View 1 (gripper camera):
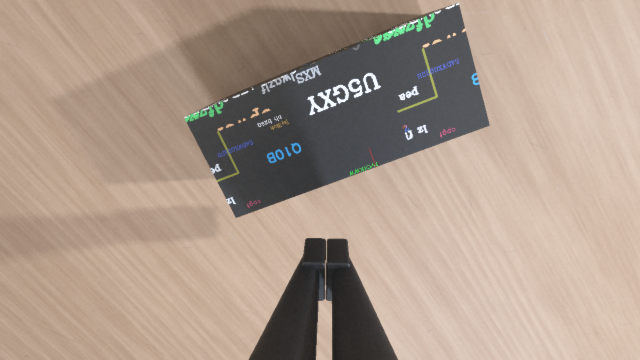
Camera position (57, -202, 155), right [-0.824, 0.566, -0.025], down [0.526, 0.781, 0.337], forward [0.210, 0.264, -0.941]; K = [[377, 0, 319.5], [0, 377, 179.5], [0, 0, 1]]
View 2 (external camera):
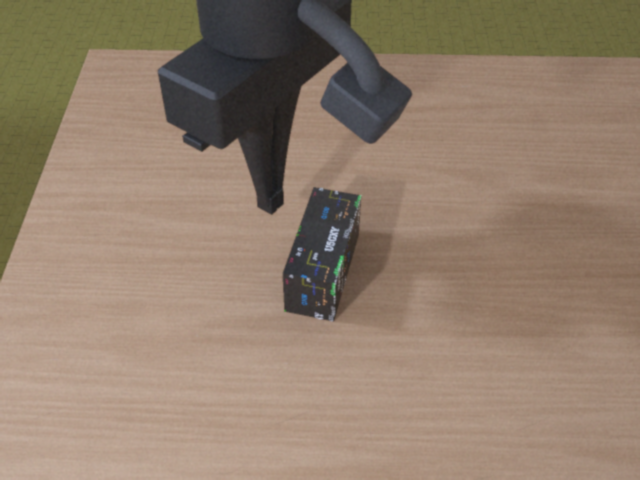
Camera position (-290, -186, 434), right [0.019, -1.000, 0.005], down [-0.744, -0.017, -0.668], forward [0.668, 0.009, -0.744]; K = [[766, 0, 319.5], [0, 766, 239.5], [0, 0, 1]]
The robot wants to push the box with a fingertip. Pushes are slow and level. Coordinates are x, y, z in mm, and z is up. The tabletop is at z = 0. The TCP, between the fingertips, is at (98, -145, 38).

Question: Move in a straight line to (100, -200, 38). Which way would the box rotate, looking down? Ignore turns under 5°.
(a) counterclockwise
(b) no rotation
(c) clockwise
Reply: c

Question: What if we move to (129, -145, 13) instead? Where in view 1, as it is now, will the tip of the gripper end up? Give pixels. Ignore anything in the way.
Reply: (268, 260)

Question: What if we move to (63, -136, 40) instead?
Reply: (426, 227)

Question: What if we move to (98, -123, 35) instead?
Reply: (358, 294)

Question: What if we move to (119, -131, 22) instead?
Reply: (303, 283)
